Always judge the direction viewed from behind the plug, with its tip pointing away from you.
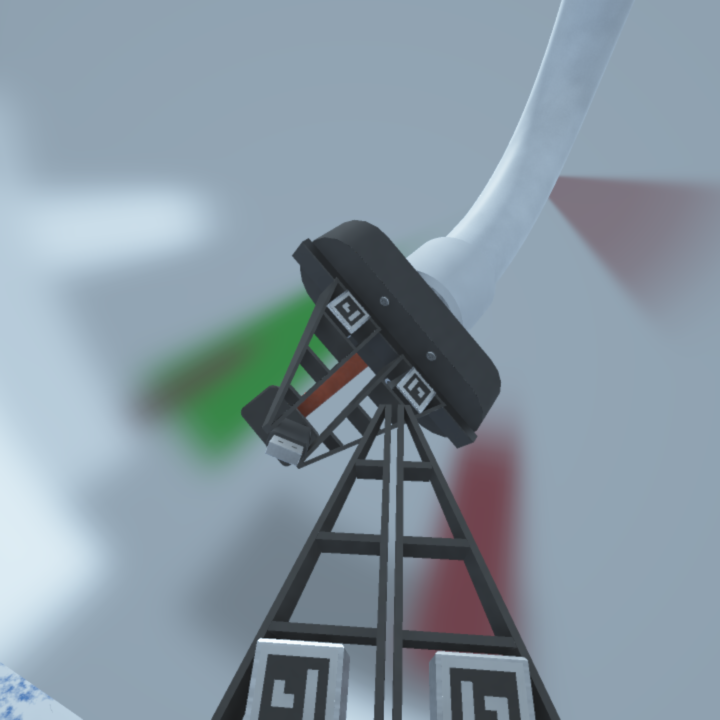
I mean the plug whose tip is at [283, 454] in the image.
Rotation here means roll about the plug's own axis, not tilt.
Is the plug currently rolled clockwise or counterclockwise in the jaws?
clockwise
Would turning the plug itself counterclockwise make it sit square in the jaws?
yes
